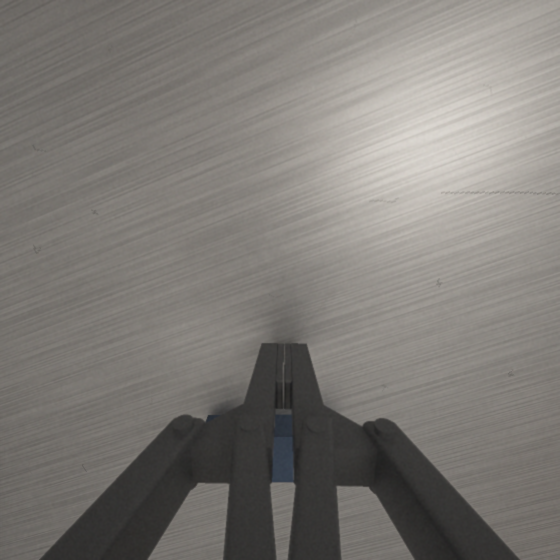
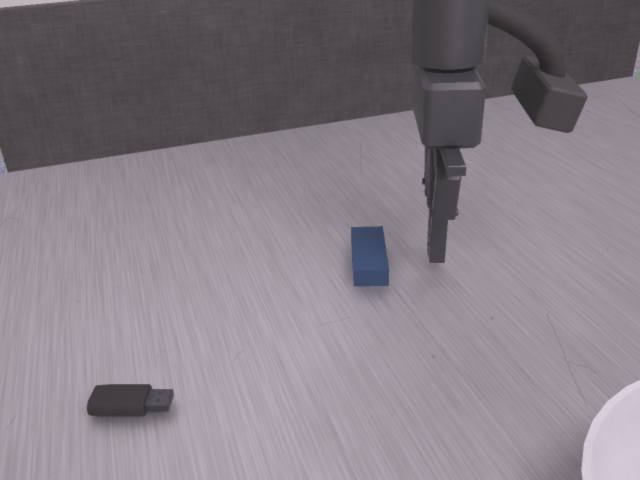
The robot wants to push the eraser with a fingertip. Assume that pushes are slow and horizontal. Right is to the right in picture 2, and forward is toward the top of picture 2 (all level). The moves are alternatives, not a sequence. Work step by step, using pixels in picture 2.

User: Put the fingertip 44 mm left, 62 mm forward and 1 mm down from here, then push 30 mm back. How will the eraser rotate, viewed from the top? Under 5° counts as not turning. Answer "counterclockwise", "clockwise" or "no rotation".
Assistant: Center of mass: [368, 254]
Path: [365, 216] to [367, 235]
The line of the push goes through the center of mass.
That leaves almost no lever to turn it.
Answer: no rotation

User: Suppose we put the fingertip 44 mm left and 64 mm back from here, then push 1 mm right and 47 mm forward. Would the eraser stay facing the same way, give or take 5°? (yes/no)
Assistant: Center of mass: [368, 254]
Path: [378, 314] to [373, 271]
Looking along the push, its line passes 2 mm right of the center of mass.
That leaves almost no lever to turn it.
Answer: yes

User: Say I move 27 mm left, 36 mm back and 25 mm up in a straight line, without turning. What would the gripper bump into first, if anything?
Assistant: Path of the gripper's tip: [435, 256] to [401, 253]
Height above the table: 7 mm to 32 mm
Nothing is in the way.
Answer: Nothing
